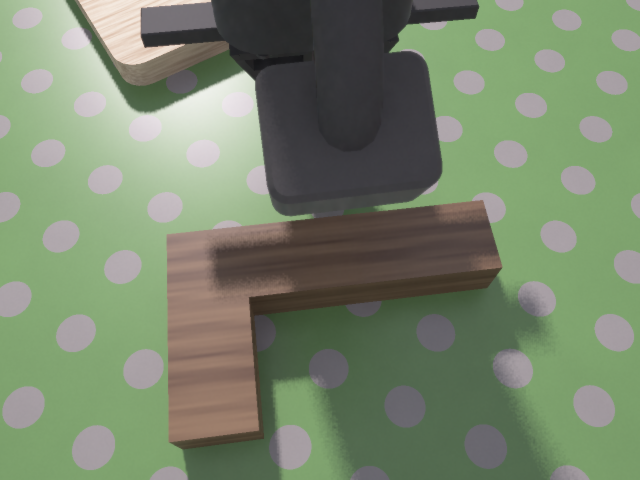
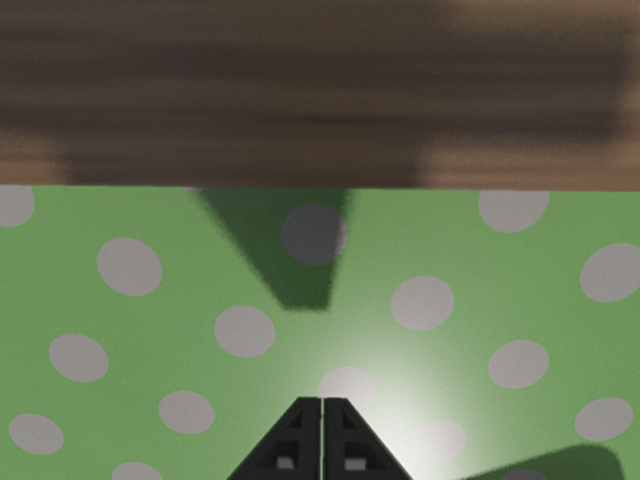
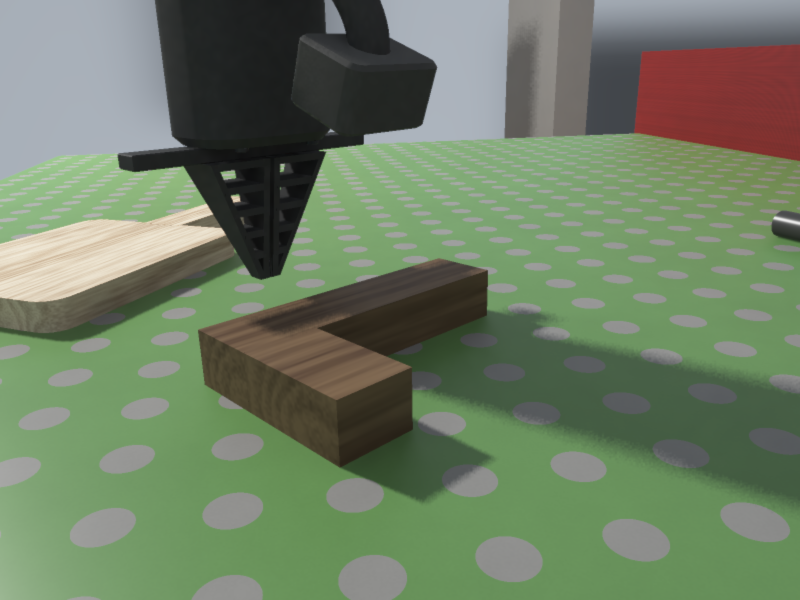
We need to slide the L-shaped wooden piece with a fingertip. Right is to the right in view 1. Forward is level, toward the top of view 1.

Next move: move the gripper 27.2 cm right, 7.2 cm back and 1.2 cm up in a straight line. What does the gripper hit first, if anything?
Nothing
